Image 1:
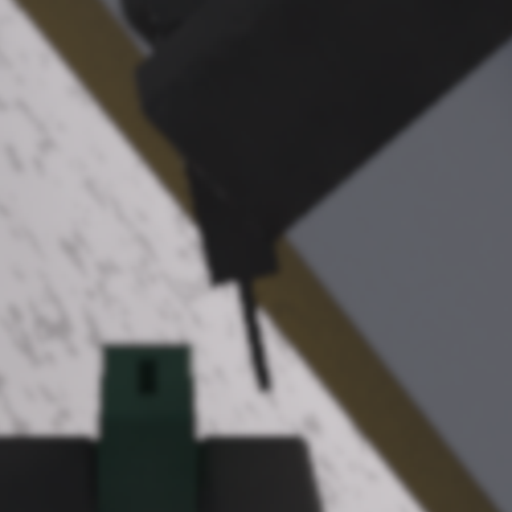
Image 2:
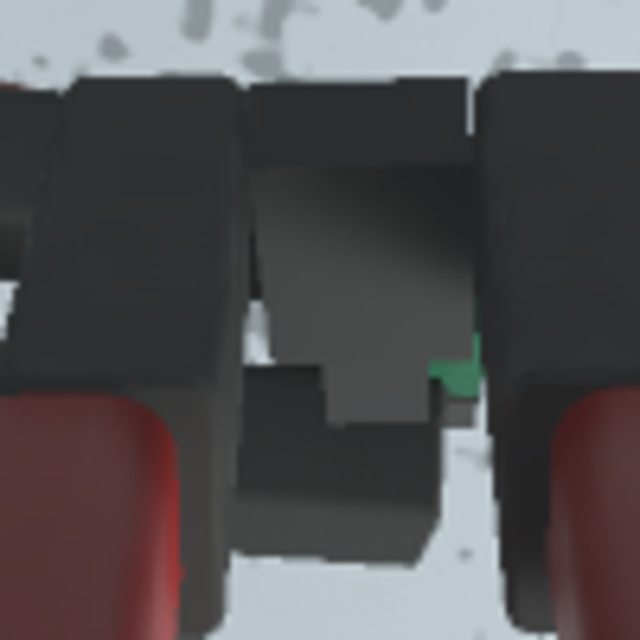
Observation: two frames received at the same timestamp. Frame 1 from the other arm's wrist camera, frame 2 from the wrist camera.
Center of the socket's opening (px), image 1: x=147, y=376
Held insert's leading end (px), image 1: x=261, y=373
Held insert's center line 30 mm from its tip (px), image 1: x=198, y=57
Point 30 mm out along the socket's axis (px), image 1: x=147, y=49
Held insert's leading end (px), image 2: x=378, y=414
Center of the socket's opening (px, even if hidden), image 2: x=388, y=274
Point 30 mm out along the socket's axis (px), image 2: x=390, y=108
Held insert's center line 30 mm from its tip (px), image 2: x=362, y=173
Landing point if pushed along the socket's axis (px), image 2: x=378, y=416
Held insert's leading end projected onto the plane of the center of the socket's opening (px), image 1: x=261, y=377
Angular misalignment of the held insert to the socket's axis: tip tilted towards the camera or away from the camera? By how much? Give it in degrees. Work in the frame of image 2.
Towards, 12 deg
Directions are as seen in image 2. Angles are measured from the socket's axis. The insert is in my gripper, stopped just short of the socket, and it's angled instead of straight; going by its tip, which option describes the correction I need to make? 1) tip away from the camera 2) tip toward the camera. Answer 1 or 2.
1
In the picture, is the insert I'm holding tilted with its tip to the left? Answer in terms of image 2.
No
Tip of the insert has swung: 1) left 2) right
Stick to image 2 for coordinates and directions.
2
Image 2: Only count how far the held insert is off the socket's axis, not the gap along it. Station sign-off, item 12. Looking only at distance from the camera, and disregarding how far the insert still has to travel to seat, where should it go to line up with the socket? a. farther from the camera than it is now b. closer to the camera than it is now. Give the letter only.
a
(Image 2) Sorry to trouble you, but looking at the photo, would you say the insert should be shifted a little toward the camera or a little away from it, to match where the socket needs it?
away
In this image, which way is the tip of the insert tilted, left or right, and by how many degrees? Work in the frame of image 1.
Right, 11 degrees
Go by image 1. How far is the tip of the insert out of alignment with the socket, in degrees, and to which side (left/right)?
11 degrees, right
